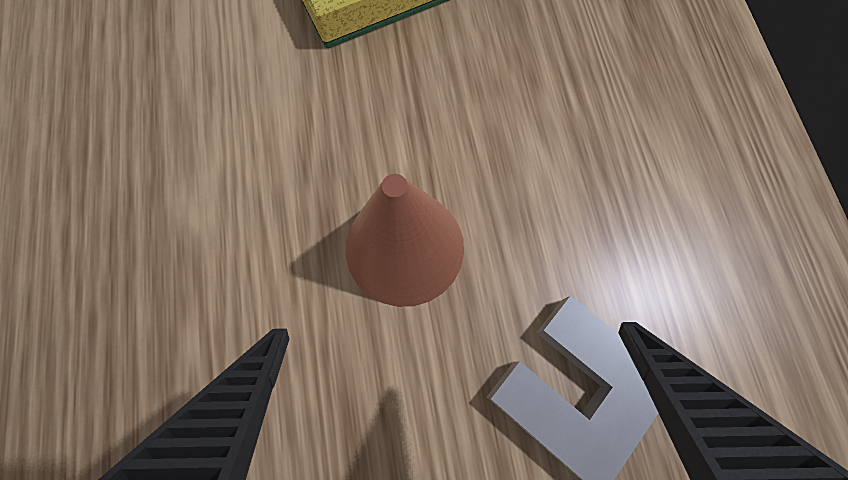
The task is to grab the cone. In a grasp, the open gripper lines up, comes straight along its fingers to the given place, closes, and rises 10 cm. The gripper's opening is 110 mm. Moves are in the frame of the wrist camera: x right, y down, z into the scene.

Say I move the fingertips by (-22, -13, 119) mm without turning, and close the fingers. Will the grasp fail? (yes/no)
yes
